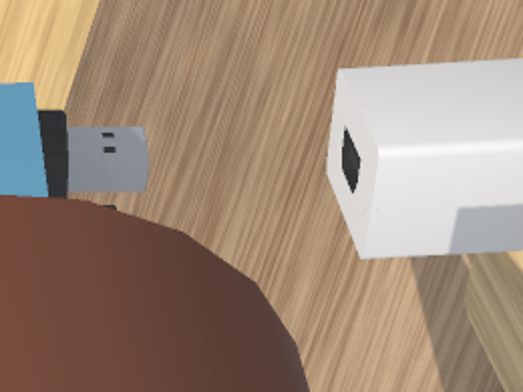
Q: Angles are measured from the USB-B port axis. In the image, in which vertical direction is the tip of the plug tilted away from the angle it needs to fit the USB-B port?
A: Down

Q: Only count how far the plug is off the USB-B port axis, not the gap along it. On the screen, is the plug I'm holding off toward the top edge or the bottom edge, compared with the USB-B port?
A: top

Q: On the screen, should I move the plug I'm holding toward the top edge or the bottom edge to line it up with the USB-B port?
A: bottom
